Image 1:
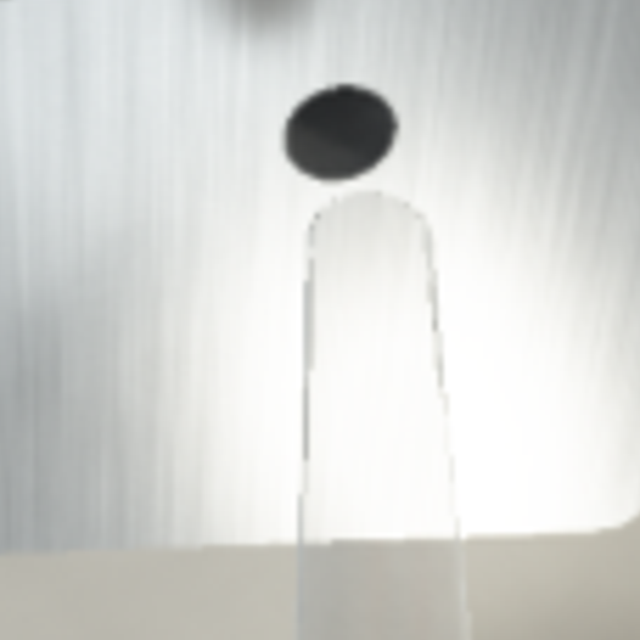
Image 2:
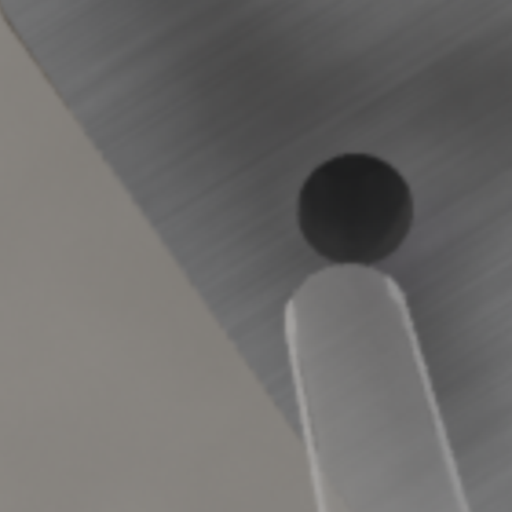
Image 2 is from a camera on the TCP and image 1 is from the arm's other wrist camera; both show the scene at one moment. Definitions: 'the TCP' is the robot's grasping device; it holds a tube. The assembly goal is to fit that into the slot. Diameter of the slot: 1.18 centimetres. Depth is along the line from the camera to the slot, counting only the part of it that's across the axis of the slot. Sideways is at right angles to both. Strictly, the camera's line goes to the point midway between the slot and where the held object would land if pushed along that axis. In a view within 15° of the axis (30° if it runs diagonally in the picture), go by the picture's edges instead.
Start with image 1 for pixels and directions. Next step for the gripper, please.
Tilt the tube's tail end 11° right and 6° to the far side, pivoting on its tip. Move the tube 1.2 mm right and 4.4 mm to the far side. Then slide it straight in.
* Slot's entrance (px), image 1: (339, 134)
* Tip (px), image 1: (369, 238)
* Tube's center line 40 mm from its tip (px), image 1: (379, 554)
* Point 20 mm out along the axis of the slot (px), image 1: (387, 248)
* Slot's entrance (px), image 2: (355, 210)
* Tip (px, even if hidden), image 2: (345, 313)
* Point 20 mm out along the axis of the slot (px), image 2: (360, 259)
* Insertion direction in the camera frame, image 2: [-0.12, -0.23, 0.96]
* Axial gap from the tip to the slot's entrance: 23.2 mm
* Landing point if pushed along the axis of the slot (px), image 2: (340, 250)
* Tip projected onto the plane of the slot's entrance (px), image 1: (315, 105)
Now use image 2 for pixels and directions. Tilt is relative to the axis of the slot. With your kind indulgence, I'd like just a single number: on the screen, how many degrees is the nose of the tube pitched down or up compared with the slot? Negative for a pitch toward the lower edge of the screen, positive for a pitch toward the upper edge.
+11°
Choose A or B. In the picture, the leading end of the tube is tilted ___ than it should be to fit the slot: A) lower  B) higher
B
